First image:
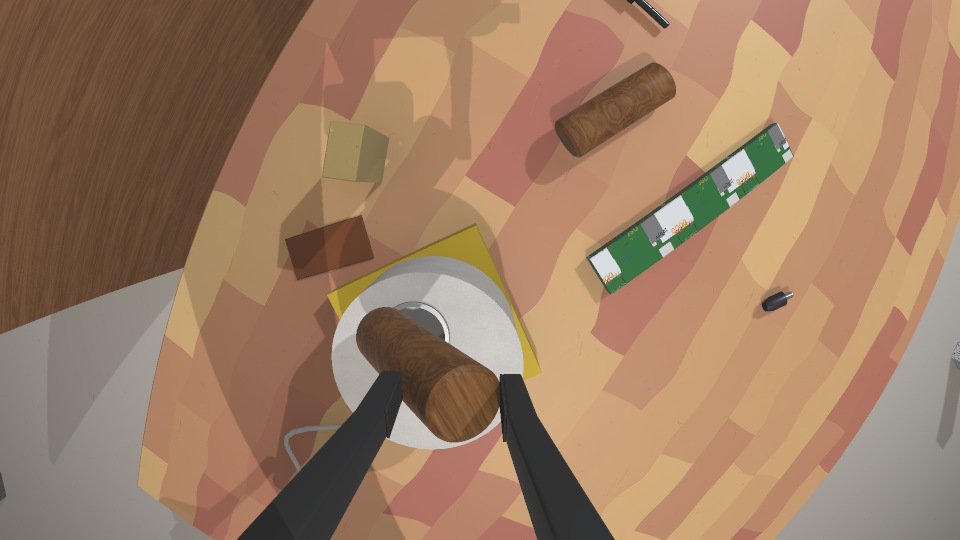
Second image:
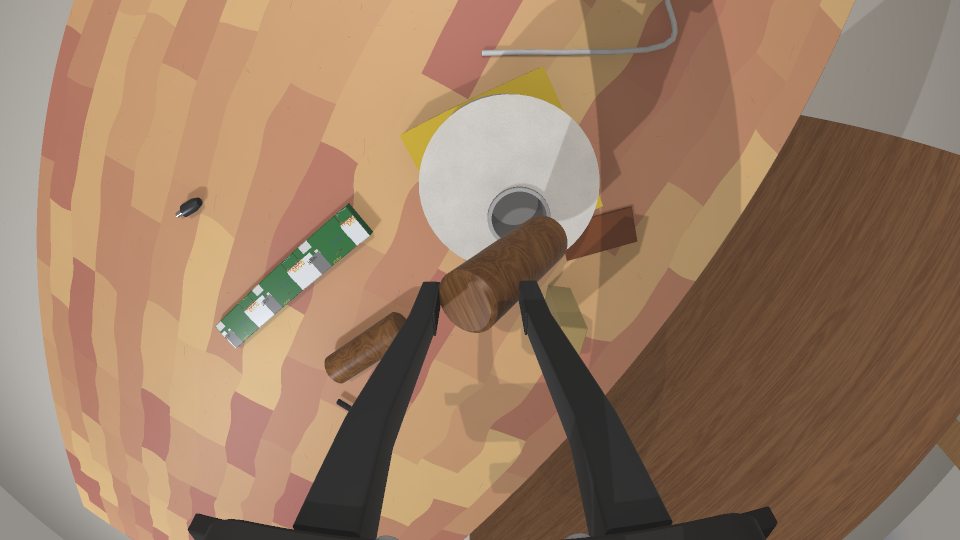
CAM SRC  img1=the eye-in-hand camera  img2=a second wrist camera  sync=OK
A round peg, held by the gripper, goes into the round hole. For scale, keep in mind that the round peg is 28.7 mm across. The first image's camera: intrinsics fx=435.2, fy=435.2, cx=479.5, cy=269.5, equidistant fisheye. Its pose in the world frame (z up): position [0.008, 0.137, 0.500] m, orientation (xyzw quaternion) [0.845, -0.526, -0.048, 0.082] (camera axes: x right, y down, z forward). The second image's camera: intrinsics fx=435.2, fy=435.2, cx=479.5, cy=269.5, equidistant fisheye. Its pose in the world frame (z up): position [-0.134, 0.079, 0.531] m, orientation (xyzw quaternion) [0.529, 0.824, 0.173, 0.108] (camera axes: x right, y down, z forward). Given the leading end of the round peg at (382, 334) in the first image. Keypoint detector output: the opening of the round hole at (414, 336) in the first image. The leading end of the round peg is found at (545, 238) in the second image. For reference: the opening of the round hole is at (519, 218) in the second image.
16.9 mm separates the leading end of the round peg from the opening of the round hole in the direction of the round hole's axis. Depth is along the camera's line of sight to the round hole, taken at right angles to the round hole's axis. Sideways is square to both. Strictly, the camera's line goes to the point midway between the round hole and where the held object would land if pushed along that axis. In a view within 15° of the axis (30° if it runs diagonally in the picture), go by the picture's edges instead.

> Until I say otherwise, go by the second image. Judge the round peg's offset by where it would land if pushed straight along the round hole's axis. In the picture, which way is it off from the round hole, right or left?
right

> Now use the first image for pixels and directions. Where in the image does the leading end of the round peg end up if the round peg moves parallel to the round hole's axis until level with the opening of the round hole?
(389, 323)

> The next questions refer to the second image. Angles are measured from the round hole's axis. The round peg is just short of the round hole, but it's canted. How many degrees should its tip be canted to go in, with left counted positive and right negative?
+29°

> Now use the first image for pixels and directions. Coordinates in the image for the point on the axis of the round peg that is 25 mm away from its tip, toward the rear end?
(400, 350)

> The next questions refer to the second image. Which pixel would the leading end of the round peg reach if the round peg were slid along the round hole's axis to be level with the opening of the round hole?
(540, 229)

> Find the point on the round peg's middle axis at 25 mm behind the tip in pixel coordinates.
(526, 253)

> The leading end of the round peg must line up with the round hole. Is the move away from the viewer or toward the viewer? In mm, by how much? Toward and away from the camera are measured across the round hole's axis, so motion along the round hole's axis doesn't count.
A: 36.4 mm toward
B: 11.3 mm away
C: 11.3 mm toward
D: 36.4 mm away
C

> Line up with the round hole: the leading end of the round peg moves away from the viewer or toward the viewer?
Toward

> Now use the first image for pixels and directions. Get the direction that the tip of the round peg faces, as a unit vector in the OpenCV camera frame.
[-0.51, -0.15, 0.85]

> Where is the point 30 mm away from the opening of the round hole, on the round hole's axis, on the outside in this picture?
(405, 358)

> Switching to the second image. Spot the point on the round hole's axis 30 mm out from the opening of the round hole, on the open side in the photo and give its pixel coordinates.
(524, 234)

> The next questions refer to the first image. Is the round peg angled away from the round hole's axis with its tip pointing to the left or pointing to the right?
Left
